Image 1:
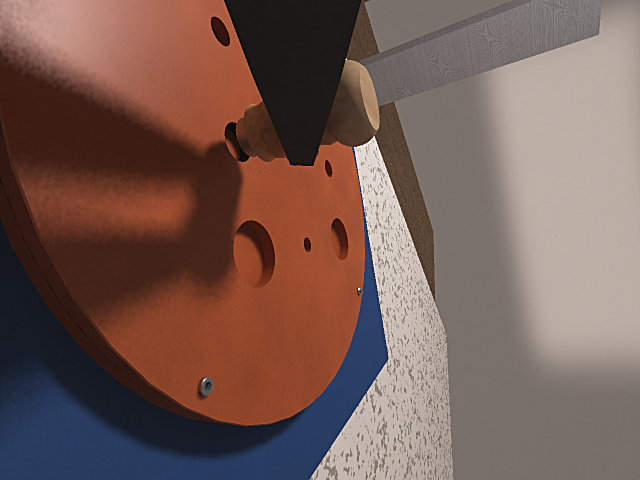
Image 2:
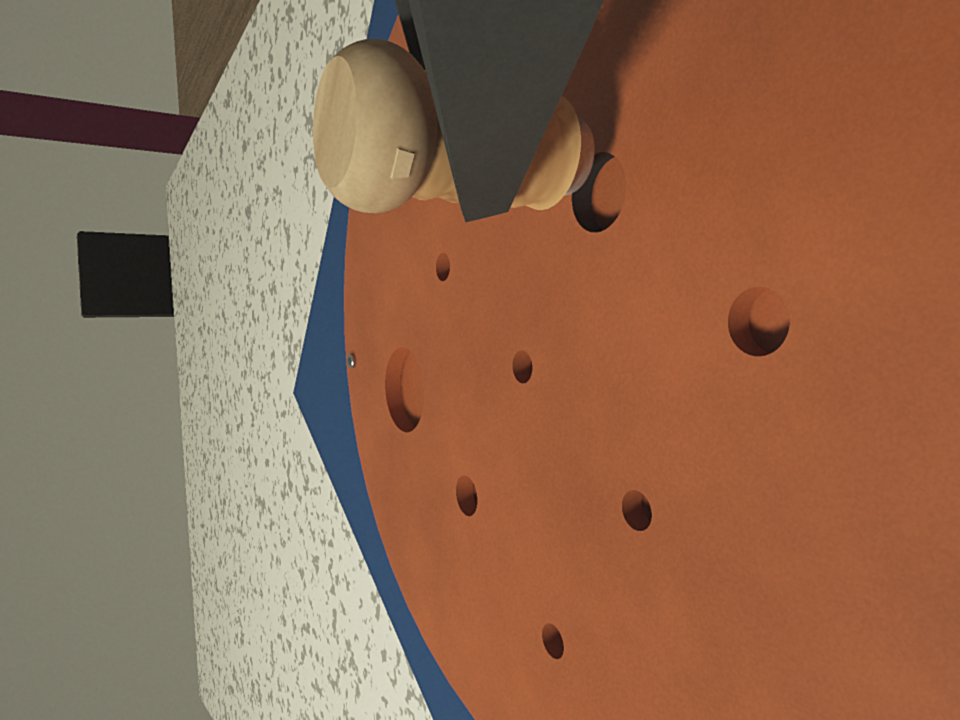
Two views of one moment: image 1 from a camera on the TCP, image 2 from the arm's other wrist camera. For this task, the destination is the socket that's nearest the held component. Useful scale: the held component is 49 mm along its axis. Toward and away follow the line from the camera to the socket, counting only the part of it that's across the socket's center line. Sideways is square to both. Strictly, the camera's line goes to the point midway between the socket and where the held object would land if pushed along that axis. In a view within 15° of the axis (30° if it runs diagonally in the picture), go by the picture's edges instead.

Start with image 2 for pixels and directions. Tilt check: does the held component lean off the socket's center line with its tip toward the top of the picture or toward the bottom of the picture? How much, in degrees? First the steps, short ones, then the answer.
Tip at [570, 156]
30 mm back along its center line: [437, 138]
If it were straight, that would be at [439, 136]
The difference has a component of 1.6 px toward the bottom of the picture
At about 5.98 px/mm, that's 1.6 / 5.98 = 0.3 mm
Its back end leans asin(0.3 / 30) = 1° that way, so its tip points toward the top of the picture
=> up, 1°
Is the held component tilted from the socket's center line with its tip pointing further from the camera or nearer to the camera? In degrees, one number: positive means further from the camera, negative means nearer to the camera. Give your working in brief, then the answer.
If it were straight, the held component would be seen about 50° from end-on
It's seen about 51° from end-on
Its back end leans 51 - 50 = 1° further from the camera, so its tip points nearer to the camera
=> -1
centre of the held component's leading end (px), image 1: [247, 138]
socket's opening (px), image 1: [238, 142]
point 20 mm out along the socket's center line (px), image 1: [279, 128]
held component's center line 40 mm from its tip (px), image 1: [344, 107]
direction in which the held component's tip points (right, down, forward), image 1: [-0.89, 0.14, 0.43]
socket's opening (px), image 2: [597, 192]
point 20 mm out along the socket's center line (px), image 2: [520, 183]
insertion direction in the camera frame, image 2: [0.84, -0.05, 0.55]
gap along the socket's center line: 9.0 mm
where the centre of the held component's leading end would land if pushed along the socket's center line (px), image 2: [603, 161]
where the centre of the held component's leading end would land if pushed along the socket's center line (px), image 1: [229, 144]
